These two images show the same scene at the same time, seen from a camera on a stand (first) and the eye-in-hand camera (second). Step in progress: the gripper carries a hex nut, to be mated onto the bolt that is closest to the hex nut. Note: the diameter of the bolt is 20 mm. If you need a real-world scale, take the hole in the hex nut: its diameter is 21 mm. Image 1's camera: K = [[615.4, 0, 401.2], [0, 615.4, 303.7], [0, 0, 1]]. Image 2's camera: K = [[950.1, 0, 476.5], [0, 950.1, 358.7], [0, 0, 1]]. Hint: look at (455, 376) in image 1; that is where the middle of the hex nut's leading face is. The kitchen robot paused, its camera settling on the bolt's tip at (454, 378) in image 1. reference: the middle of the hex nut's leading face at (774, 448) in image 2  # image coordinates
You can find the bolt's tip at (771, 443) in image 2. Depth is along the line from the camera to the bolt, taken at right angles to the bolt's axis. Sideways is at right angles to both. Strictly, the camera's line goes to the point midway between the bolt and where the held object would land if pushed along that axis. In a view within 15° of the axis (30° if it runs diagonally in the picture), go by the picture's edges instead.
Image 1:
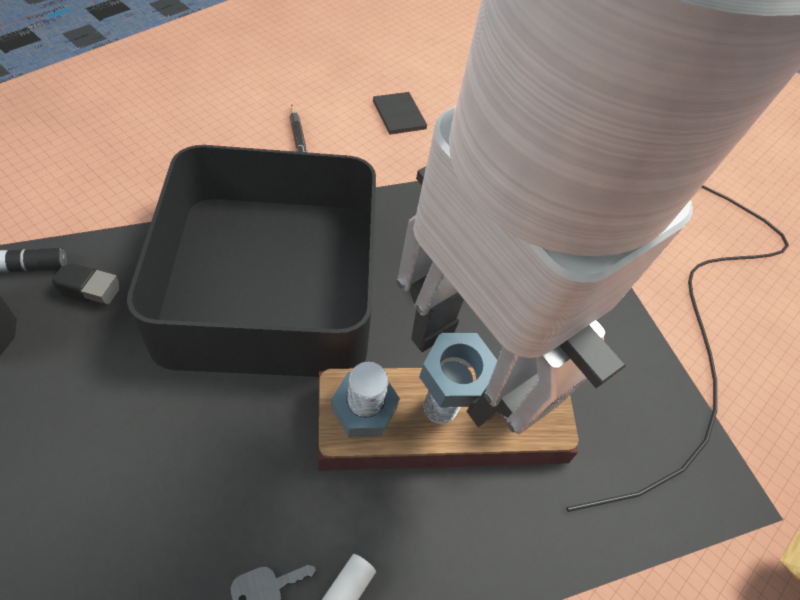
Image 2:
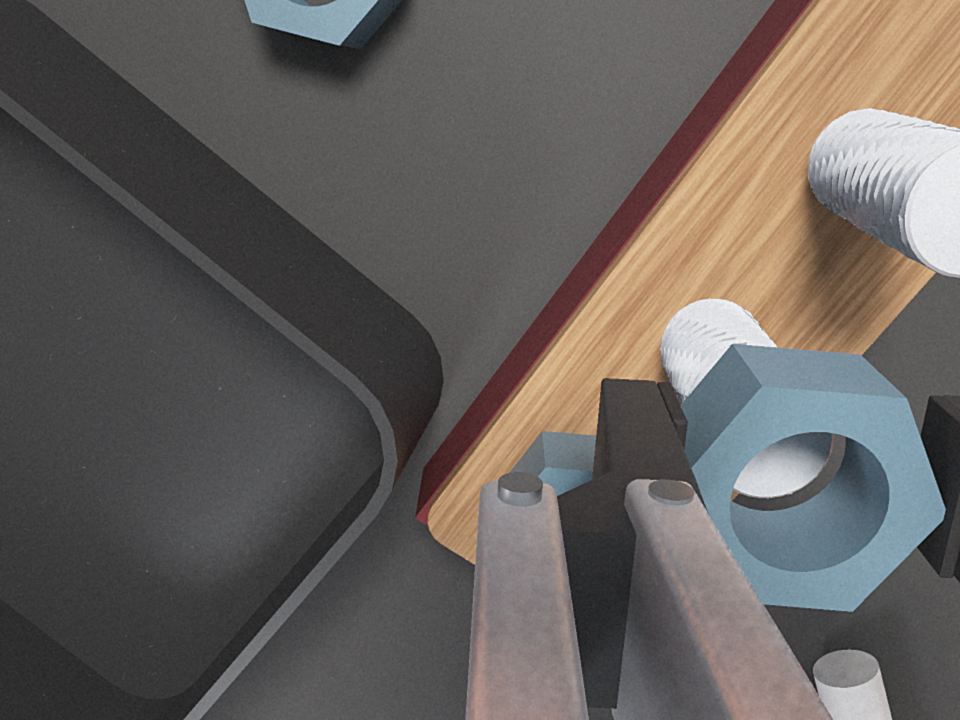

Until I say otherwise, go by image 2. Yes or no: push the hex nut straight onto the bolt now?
Yes. It's lined up and straight, so slide it straight on.
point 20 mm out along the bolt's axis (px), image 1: (462, 362)
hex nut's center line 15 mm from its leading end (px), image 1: (460, 365)
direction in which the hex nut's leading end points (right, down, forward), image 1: [-0.11, 0.47, 0.88]
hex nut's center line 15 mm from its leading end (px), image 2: (804, 496)
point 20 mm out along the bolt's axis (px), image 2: (811, 507)
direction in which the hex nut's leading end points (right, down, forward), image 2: [0.02, -0.34, 0.94]
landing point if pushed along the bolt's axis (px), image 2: (771, 443)
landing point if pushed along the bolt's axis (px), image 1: (454, 378)
